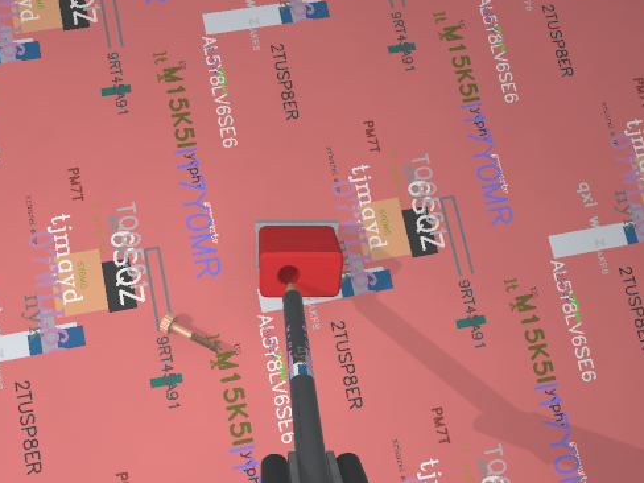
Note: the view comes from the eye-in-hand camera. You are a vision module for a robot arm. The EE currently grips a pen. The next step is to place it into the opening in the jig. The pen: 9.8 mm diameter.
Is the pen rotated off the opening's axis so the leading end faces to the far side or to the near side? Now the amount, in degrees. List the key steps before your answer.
Leading end at (290, 281)
50 mm back along its center line: (296, 337)
If it were straight, that would be at (297, 337)
The difference has a component of 0.0 px to the near side
At about 1.86 px/mm, that's 0.0 / 1.86 = 0.0 mm
Its tail end leans asin(0.0 / 50) = 0° that way
Final answer: 0°
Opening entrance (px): (289, 276)
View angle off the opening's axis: 28°
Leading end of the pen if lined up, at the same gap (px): (289, 278)
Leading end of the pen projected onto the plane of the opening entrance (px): (290, 279)
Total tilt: 0°
